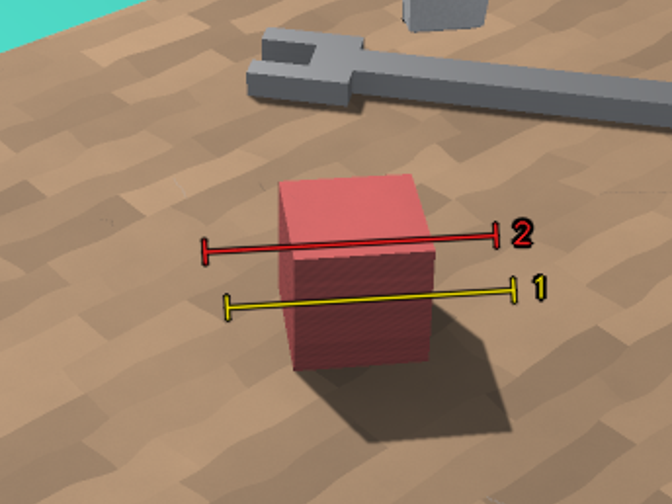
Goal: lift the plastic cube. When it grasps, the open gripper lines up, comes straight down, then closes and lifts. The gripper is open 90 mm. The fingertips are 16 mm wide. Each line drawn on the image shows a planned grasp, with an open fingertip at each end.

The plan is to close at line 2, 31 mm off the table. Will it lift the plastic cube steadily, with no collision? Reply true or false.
true
